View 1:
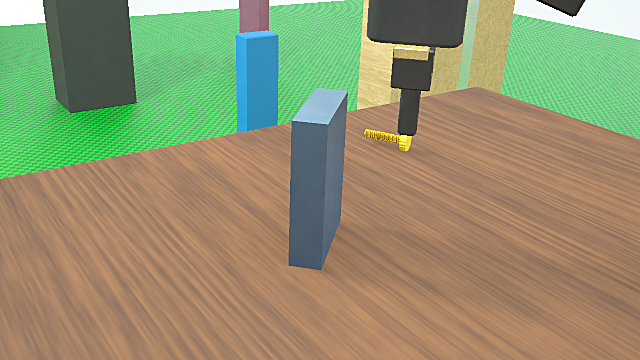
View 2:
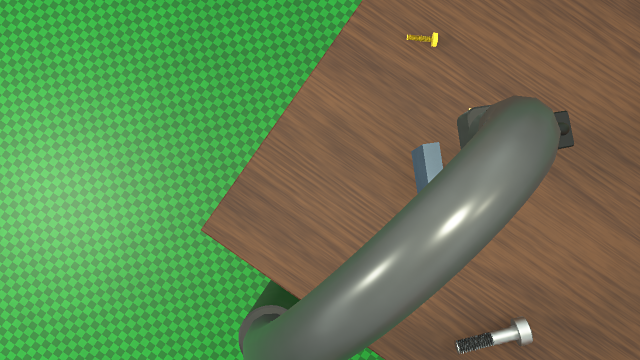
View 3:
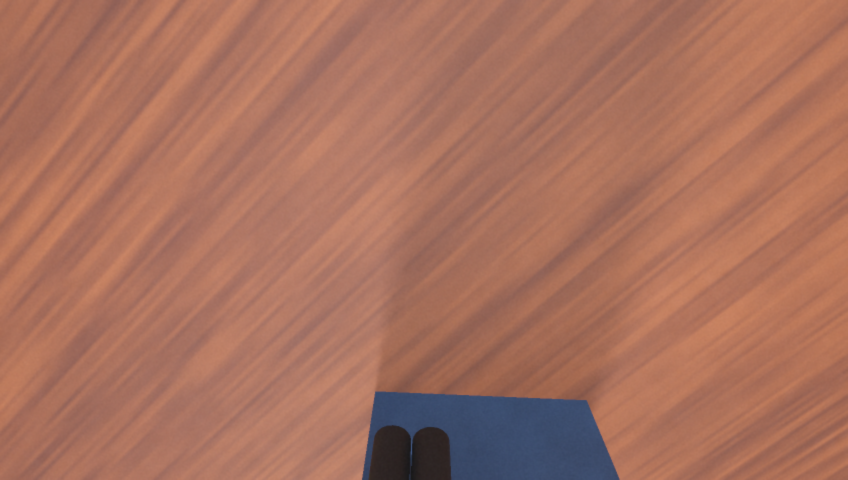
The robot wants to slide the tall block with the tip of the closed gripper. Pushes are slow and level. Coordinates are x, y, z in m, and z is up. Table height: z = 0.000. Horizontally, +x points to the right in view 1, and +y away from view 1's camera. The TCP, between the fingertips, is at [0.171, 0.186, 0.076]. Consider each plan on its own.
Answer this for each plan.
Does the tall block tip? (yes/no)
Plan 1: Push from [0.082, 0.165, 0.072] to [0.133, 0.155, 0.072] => yes
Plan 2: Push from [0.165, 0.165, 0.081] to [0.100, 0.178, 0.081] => yes
